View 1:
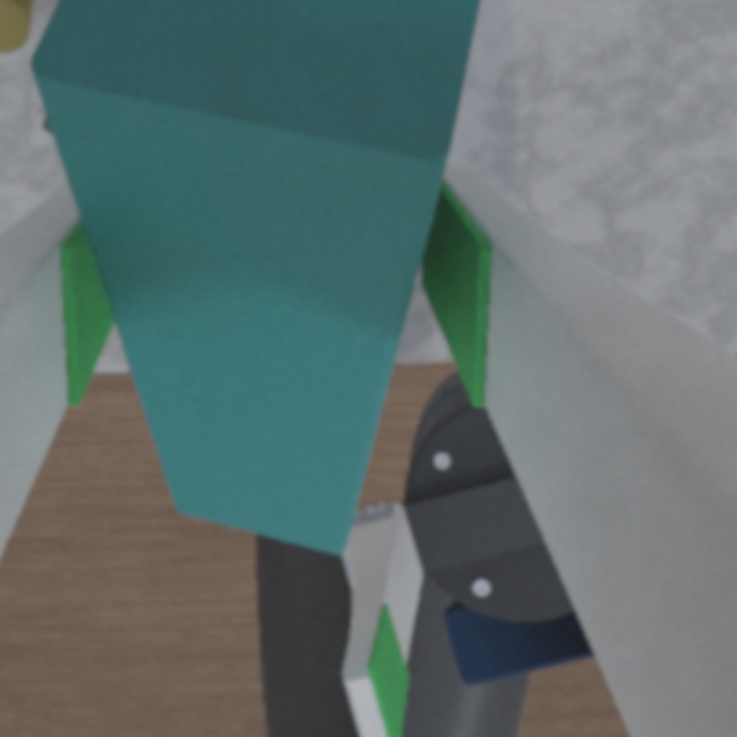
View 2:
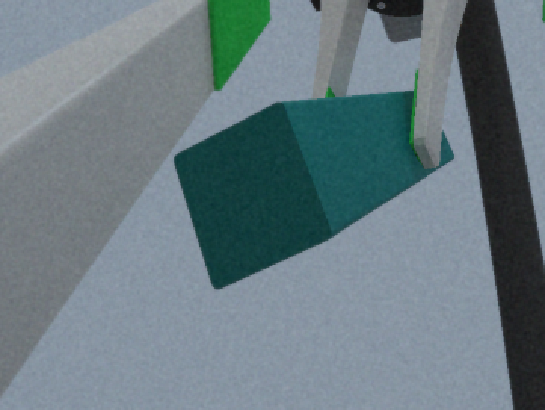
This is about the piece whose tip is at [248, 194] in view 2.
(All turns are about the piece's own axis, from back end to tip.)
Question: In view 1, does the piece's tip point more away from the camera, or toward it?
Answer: away

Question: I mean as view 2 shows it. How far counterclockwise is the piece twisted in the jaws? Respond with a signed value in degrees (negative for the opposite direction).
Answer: 14.4

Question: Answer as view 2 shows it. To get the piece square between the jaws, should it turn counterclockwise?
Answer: no

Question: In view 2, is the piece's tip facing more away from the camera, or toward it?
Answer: toward

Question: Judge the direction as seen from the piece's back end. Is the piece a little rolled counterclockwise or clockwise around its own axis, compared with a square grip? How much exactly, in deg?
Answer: clockwise, 14.4 deg
